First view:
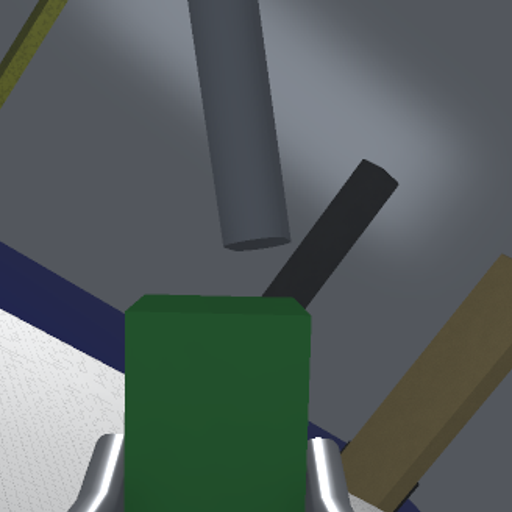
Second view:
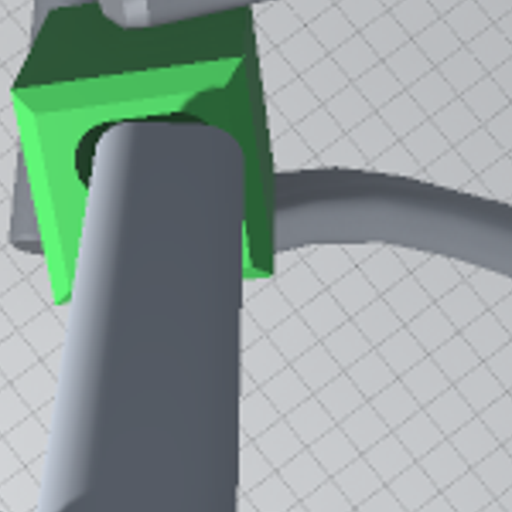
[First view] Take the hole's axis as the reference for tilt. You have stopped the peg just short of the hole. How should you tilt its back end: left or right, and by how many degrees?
Right, 10°
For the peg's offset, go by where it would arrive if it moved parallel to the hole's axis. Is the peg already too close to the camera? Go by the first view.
Yes
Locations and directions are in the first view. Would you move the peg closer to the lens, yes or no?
No
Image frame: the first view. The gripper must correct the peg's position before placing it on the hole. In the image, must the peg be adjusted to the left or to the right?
To the left
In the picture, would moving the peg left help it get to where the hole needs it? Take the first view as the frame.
Yes
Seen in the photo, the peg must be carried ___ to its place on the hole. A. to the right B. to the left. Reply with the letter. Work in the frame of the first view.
B
